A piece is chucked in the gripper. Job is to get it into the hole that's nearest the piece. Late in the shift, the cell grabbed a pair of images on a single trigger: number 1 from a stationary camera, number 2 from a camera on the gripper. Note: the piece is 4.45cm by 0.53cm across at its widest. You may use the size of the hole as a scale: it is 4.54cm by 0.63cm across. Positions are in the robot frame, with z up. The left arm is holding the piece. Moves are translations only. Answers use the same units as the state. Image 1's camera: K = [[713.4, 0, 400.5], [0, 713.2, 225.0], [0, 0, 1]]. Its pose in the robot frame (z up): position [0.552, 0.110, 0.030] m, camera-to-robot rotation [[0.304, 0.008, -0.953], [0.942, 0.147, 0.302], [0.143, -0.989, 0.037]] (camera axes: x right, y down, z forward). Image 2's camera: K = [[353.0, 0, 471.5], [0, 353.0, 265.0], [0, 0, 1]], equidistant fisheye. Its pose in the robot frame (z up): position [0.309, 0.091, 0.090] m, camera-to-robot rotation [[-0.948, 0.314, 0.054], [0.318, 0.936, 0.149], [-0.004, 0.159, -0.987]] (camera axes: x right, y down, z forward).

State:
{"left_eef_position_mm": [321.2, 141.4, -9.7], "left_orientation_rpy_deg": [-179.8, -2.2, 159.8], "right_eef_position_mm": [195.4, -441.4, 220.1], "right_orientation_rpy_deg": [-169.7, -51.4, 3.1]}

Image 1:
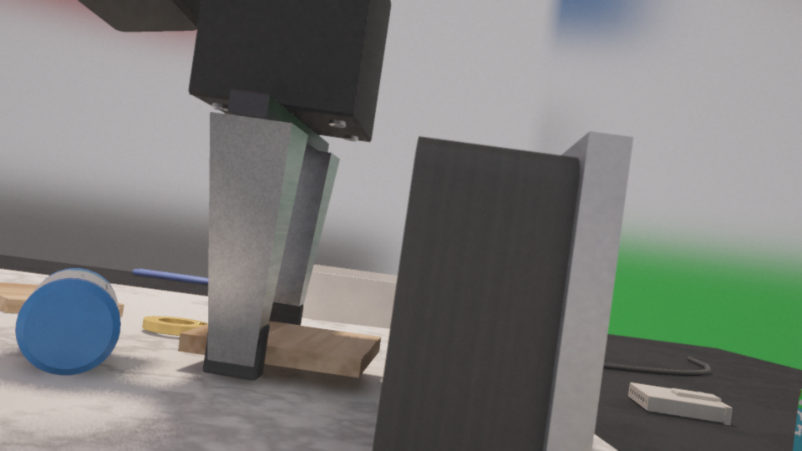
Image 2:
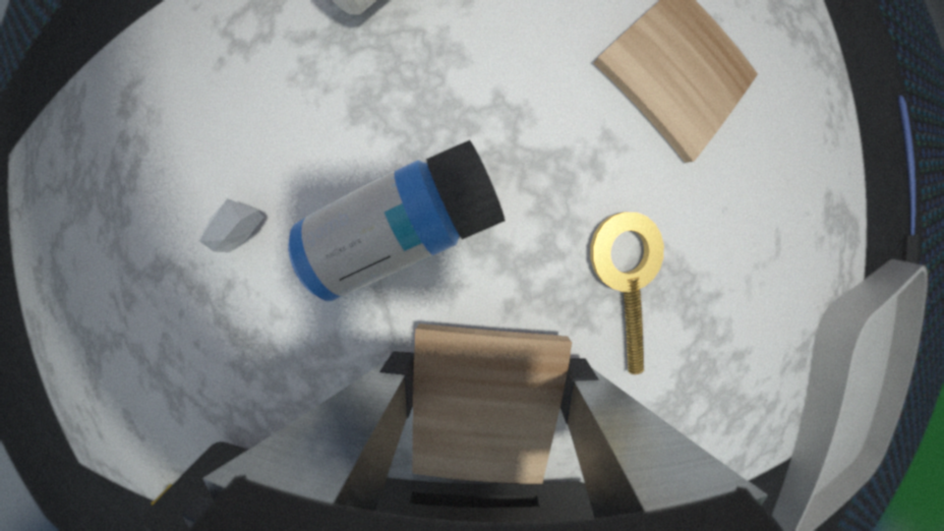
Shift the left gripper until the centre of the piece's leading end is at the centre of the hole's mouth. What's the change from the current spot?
[4.2, 9.6, 3.0]

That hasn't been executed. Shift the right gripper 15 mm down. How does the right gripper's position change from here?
[0.0, 0.0, -15.0]
